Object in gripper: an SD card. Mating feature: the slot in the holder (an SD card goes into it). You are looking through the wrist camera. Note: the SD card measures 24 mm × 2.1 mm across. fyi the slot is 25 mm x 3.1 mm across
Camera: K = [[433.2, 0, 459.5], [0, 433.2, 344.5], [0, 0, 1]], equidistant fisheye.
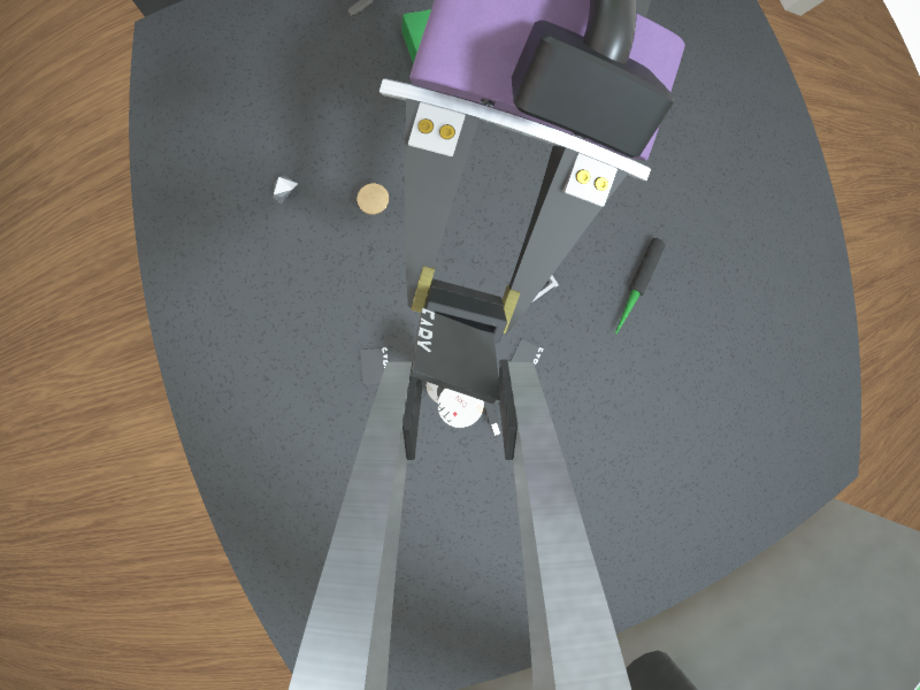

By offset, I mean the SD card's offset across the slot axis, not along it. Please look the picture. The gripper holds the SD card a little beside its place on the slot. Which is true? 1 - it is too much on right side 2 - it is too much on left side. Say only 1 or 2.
2
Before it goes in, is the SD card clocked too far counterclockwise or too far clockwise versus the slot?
clockwise
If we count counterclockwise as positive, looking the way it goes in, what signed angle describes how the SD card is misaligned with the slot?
-7°
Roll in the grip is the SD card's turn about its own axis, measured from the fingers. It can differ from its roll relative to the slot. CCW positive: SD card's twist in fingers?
-24°
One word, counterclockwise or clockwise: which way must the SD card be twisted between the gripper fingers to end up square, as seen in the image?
counterclockwise
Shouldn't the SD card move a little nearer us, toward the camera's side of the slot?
No
